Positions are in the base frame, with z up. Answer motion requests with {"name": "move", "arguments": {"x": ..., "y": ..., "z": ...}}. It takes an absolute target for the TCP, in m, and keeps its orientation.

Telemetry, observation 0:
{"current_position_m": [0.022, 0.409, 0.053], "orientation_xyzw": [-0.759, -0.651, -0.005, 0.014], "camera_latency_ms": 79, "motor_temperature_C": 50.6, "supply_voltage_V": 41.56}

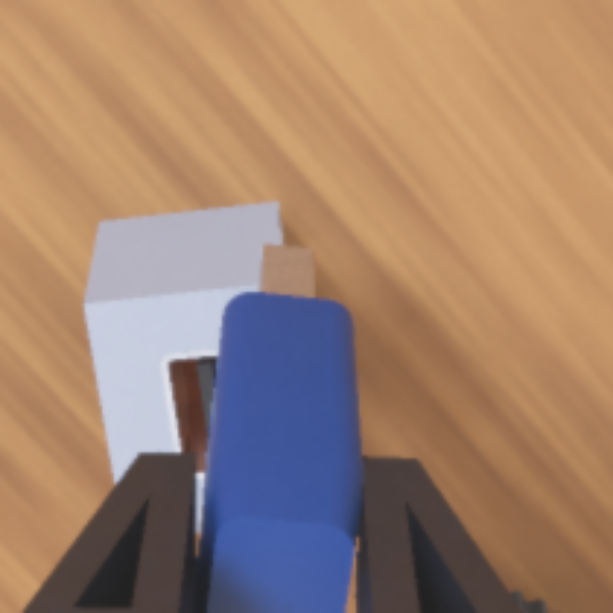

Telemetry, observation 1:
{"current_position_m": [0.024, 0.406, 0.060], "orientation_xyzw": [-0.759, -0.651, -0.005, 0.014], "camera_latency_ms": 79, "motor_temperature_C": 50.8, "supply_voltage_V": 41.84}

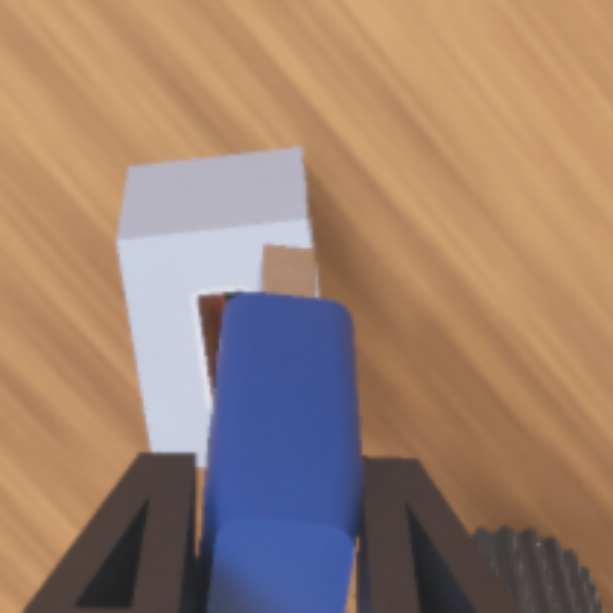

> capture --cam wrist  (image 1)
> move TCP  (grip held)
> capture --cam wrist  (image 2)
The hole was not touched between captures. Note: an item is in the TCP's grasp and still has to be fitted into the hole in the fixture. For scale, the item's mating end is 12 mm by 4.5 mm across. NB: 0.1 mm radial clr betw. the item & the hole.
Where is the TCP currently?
[0.024, 0.406, 0.060]
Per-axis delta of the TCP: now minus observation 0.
[0.002, -0.003, 0.007]
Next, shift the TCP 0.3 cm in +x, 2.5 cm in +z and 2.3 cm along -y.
{"name": "move", "arguments": {"x": 0.027, "y": 0.383, "z": 0.085}}
